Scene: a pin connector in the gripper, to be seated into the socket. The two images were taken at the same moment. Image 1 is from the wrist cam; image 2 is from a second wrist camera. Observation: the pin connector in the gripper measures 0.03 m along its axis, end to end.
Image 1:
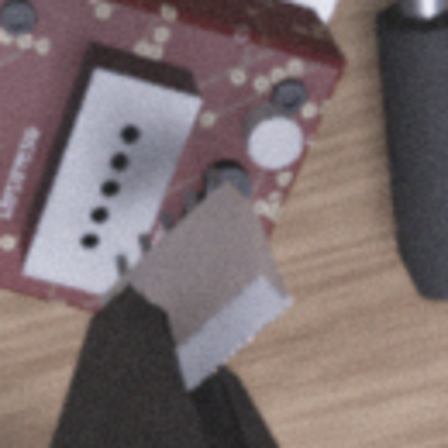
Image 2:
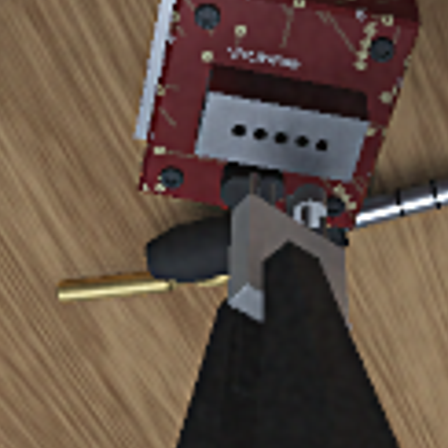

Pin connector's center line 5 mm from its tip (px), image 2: (289, 216)
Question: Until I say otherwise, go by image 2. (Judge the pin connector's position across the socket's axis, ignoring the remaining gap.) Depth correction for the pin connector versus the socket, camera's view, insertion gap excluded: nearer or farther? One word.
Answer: nearer
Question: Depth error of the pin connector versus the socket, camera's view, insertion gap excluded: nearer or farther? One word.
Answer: farther
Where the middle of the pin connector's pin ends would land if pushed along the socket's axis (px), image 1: (156, 182)
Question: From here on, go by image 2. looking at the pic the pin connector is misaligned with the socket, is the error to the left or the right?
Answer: to the right
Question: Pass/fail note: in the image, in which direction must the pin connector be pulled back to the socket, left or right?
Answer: Left
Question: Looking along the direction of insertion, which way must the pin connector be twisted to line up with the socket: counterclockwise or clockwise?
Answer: counterclockwise
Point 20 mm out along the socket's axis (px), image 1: (127, 270)
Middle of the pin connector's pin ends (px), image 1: (166, 216)
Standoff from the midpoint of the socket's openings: 9.0 mm
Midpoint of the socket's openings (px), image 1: (109, 189)
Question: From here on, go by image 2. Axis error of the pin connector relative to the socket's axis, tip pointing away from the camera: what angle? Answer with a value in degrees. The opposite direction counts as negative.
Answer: 0
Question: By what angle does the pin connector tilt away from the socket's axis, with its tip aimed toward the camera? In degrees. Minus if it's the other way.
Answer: 0
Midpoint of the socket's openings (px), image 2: (281, 138)
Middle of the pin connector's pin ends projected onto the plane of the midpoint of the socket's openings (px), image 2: (288, 164)
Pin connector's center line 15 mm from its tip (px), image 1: (184, 281)
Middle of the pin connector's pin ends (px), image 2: (289, 197)
